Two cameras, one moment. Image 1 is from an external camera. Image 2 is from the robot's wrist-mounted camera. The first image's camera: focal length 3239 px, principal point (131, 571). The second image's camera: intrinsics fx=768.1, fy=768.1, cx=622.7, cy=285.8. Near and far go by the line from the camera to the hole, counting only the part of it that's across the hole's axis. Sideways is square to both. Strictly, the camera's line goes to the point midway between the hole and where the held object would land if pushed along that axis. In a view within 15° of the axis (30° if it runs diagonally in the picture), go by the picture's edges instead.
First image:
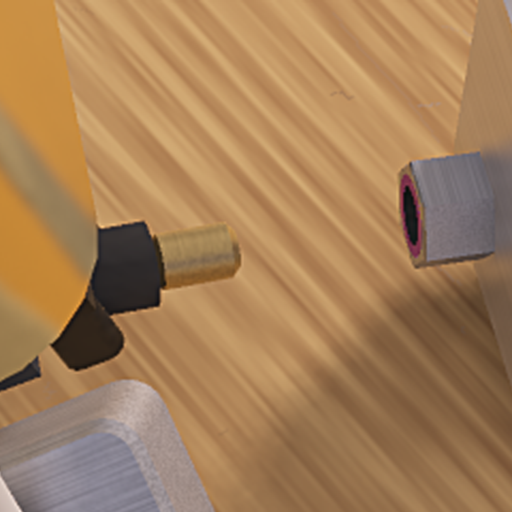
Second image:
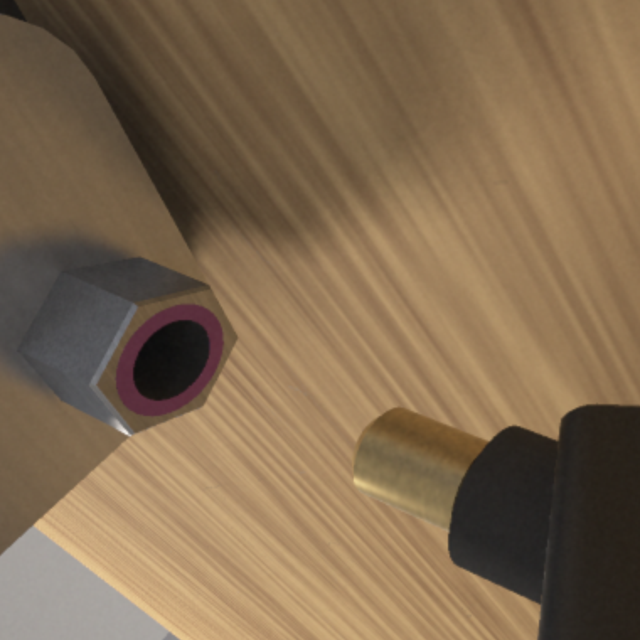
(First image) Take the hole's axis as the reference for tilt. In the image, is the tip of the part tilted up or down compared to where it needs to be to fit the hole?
up

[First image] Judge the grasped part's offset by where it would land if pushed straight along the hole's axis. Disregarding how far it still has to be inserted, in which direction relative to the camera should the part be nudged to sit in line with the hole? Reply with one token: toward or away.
away

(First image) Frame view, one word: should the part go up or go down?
up
